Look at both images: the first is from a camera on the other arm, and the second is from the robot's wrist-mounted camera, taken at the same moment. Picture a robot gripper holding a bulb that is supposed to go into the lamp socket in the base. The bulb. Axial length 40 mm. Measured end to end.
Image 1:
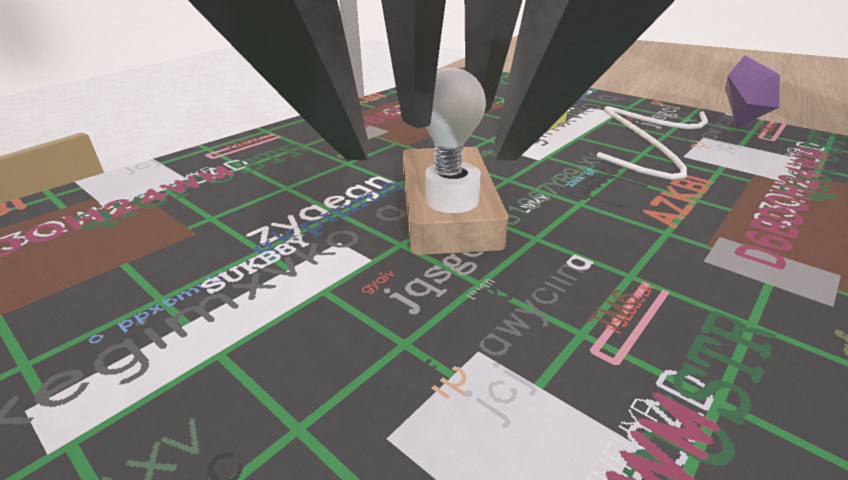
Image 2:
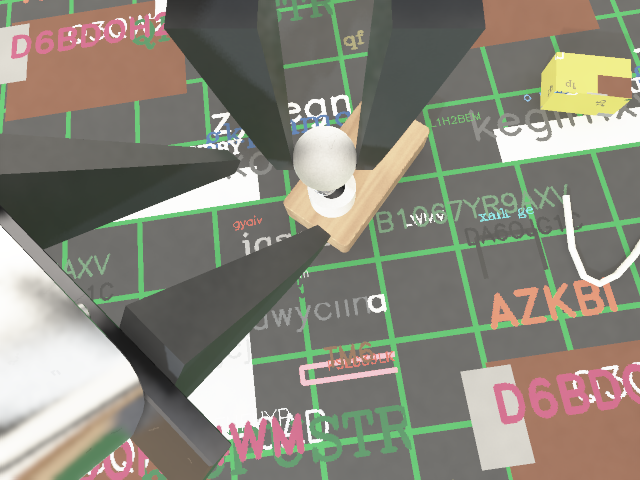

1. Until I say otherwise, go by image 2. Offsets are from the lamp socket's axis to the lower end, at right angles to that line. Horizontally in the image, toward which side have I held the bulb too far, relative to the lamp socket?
The left.

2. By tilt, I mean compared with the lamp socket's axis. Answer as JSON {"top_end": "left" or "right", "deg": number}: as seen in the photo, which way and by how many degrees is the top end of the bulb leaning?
{"top_end": "right", "deg": 3}
